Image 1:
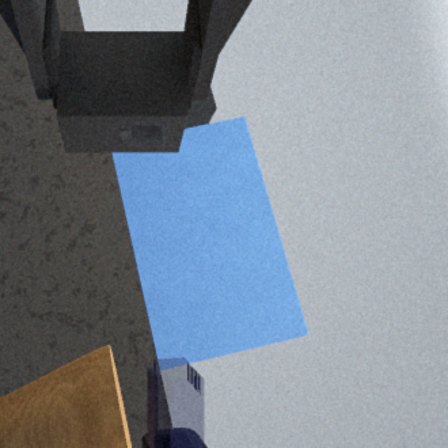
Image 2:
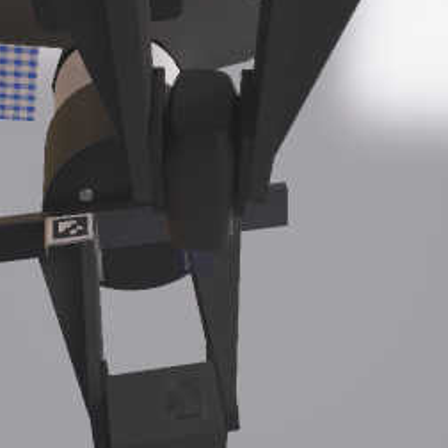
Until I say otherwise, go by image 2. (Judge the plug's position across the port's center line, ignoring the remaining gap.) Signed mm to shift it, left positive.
4.9 mm
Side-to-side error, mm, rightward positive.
4.9 mm
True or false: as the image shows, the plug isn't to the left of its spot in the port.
True
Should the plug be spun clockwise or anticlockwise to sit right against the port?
anticlockwise
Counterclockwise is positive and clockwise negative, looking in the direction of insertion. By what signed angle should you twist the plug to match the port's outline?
+12°
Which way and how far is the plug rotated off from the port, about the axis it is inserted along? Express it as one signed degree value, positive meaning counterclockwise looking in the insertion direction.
-12°
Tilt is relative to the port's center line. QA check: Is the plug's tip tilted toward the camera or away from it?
The tip is tilted 21° away from the camera.
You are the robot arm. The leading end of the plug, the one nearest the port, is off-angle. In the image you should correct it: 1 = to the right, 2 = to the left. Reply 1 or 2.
1
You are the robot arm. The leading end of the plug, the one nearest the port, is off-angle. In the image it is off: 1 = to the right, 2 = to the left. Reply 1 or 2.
2
